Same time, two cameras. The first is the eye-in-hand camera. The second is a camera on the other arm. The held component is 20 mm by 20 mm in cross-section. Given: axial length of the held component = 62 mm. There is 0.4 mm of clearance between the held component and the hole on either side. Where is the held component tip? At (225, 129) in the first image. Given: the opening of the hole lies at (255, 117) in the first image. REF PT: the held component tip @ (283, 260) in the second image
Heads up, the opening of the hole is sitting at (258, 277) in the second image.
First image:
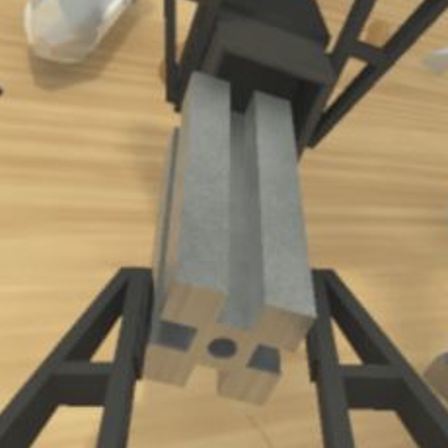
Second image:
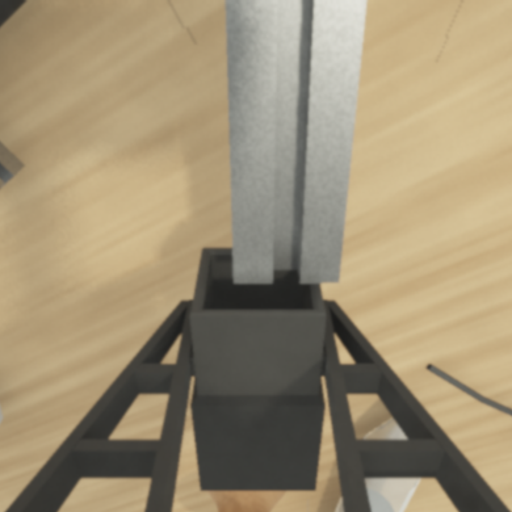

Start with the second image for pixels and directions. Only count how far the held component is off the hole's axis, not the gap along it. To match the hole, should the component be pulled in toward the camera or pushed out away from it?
Pulled in

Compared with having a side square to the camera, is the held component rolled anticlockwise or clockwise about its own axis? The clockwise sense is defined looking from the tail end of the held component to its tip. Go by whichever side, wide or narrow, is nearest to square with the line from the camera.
Anticlockwise

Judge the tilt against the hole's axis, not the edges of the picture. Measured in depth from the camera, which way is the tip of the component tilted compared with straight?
Toward the camera

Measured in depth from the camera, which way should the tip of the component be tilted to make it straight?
Away from the camera

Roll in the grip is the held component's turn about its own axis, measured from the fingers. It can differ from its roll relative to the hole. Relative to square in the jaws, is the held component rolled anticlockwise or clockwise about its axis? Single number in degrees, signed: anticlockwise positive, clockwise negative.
-19

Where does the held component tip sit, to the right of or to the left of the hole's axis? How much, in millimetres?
5 mm right

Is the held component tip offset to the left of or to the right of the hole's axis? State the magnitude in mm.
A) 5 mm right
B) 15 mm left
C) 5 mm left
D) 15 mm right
A
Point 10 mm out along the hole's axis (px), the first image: (258, 139)
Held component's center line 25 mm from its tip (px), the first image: (224, 200)
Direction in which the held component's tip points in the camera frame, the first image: [0.02, -0.66, 0.75]
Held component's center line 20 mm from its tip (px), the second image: (286, 162)
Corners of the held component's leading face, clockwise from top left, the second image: (236, 240), (325, 240), (339, 283), (233, 283)
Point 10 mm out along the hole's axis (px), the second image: (258, 232)
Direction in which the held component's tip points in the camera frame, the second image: [0.00, 0.85, 0.53]
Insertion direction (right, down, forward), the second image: [0.00, 0.80, 0.60]
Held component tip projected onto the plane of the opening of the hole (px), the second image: (283, 267)
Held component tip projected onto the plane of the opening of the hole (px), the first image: (225, 125)

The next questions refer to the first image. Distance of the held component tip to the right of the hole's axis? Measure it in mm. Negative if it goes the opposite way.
-6

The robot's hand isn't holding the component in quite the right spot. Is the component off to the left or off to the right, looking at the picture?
It's off to the left.

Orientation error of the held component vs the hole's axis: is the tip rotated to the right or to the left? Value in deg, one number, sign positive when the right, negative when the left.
2

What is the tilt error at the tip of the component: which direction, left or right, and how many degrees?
Right, 2°

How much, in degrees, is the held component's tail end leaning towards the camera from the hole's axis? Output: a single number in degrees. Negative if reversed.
-4

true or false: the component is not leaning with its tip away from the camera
true
